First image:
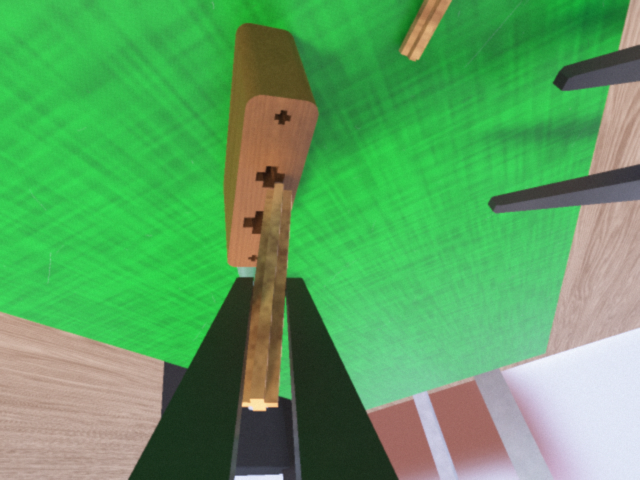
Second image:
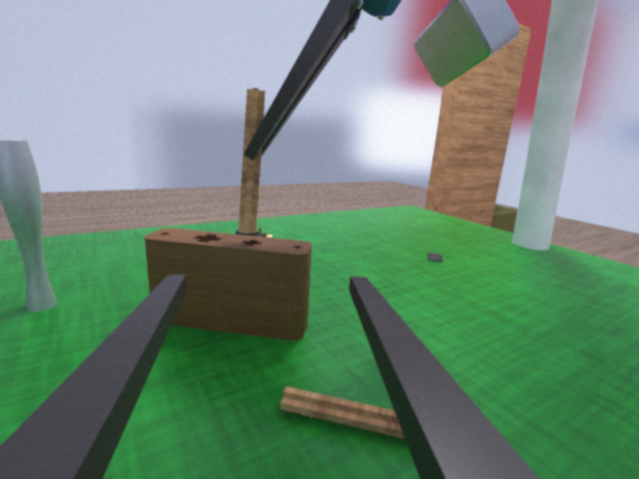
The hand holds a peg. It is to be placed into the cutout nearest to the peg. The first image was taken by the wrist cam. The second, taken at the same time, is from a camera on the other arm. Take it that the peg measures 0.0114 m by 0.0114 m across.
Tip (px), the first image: x=279, y=193
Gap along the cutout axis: 7.9 mm
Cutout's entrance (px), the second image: x=251, y=242
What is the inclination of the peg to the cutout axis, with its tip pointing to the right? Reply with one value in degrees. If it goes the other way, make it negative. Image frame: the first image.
11
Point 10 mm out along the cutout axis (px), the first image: x=272, y=192
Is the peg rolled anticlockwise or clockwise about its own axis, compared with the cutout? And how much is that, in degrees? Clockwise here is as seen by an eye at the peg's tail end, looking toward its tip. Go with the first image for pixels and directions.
Anticlockwise, 12°
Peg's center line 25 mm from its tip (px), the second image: x=249, y=194
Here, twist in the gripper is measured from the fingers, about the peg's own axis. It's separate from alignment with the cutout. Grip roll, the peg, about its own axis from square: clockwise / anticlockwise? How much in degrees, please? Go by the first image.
Anticlockwise, 4°
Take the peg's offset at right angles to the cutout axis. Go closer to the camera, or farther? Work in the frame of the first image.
Closer.
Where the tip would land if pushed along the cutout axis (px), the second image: x=247, y=243
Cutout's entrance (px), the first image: x=270, y=177
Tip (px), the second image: x=247, y=232
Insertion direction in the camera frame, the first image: [-0.20, -0.78, 0.59]
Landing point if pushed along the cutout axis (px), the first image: x=277, y=181
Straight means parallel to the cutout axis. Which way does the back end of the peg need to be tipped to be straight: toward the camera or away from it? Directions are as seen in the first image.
The back end needs to be tipped away from the camera.
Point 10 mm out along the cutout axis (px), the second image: x=252, y=228
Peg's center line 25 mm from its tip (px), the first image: x=275, y=234
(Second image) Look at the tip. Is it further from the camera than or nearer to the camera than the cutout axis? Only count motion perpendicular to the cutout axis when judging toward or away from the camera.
Nearer
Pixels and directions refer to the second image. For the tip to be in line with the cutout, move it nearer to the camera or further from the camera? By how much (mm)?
Further, 2.8 mm
